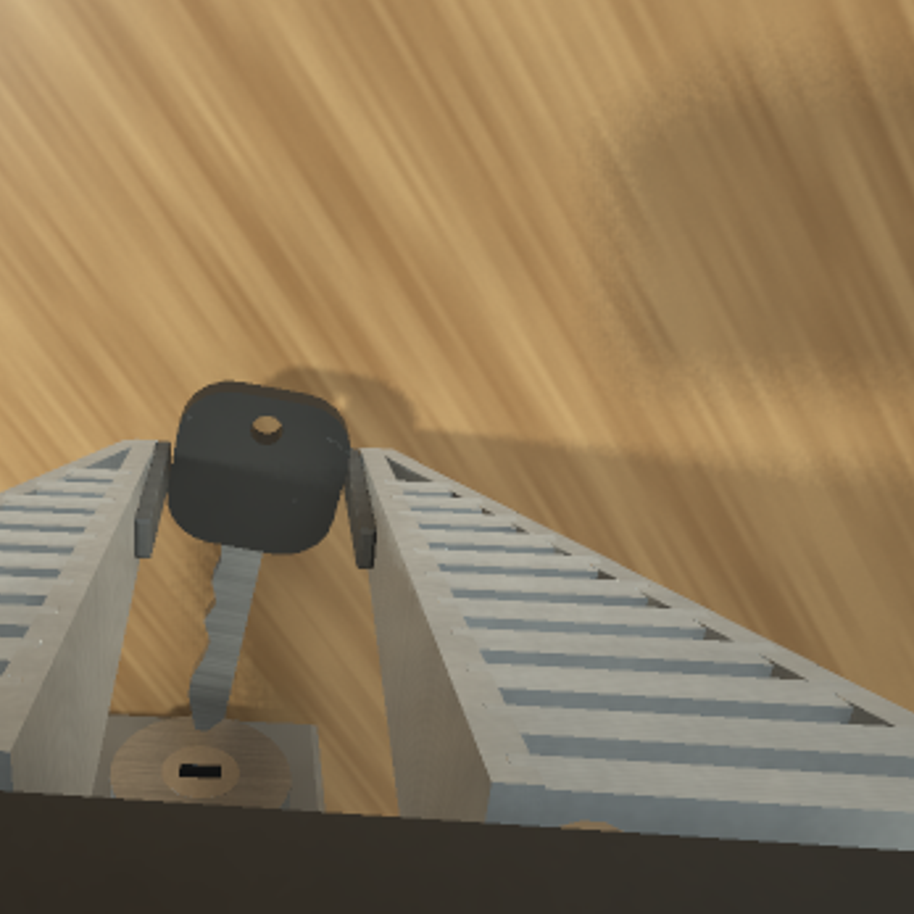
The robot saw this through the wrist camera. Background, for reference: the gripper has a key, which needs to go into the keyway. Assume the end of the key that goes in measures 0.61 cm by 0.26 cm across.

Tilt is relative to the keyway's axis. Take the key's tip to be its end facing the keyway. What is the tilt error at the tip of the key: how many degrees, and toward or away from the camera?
5° away from the camera
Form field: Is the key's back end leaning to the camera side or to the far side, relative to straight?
The back end leans 5° to the camera side.
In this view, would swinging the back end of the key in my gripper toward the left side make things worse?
No
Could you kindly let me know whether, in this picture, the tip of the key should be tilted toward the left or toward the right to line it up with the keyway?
The tip should be tilted toward the right.
